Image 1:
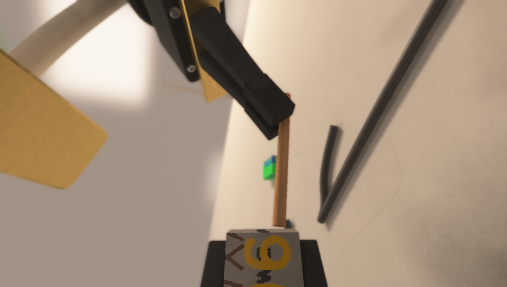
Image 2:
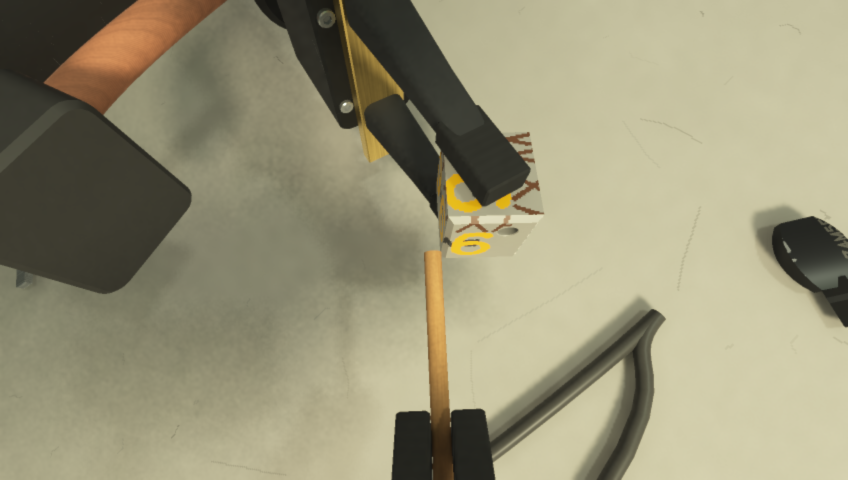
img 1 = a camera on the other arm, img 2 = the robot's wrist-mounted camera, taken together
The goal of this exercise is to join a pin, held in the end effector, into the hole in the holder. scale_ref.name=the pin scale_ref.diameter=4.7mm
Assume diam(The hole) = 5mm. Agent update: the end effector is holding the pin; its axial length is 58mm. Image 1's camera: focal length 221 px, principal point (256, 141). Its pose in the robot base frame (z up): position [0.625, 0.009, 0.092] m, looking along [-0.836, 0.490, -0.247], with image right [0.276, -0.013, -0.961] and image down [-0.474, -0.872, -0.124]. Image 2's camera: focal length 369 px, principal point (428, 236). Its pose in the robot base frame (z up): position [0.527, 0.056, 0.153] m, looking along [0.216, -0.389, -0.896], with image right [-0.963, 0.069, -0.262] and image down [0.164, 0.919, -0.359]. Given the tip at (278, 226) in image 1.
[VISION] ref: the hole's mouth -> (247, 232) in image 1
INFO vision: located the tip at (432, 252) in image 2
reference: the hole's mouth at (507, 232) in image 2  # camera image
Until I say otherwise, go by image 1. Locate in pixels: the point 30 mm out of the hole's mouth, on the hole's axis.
(247, 166)
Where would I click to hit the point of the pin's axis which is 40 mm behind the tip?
(284, 128)
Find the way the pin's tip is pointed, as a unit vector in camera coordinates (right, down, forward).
[-0.11, 0.88, -0.47]
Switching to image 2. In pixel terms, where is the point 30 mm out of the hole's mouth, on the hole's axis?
(525, 361)
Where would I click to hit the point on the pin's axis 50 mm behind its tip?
(442, 460)
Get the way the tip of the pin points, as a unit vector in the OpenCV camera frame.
[-0.04, -0.96, 0.28]
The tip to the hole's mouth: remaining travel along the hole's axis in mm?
0.4 mm
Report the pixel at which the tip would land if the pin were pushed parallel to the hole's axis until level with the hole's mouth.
(432, 251)
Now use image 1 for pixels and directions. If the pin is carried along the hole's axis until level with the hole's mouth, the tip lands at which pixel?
(278, 227)
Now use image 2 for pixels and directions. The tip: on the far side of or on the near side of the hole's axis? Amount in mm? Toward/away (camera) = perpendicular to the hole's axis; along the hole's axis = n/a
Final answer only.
far side, 8.9 mm
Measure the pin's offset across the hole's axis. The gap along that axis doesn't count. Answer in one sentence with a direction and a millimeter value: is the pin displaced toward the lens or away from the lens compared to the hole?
It is displaced 8.9 mm away from the lens.
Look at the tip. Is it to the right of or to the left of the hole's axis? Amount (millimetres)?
left, 19.6 mm
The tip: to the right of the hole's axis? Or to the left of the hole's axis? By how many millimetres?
left, 19.6 mm
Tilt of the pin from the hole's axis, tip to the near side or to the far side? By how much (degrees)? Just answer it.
near side, 6.5°
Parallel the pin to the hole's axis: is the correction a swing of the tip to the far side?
yes
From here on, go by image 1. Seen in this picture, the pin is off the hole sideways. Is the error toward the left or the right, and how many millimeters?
Toward the right, 12.1 mm
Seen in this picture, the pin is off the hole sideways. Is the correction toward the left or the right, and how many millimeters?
Toward the left, 12.1 mm
